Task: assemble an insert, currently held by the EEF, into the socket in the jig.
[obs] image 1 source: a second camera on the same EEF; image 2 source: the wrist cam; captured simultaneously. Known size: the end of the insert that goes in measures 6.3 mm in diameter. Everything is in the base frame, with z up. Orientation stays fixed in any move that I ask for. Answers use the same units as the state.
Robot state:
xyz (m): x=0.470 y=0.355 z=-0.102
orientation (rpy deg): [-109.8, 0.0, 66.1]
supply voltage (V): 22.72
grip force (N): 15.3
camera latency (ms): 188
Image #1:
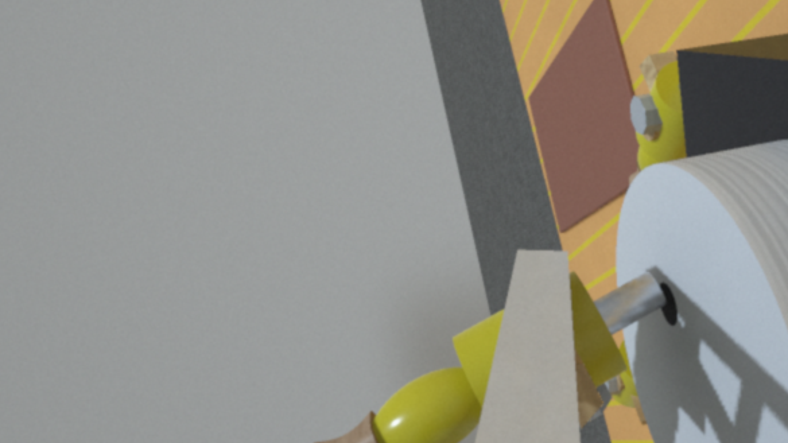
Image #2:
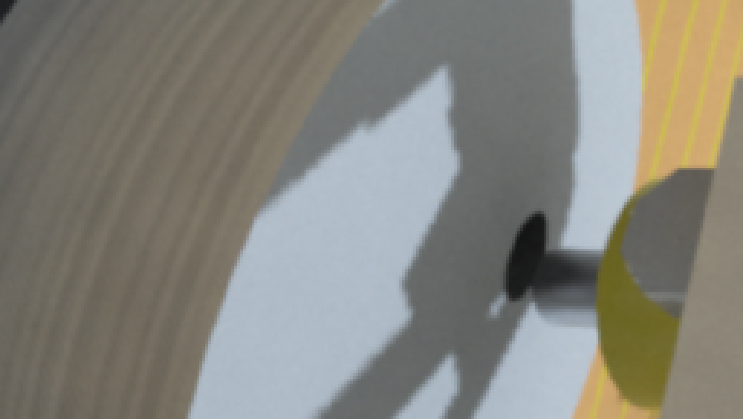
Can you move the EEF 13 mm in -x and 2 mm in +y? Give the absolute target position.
x=0.457 y=0.357 z=-0.102
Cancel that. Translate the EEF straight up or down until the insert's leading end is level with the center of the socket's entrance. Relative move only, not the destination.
x=0.000 y=0.000 z=-0.002
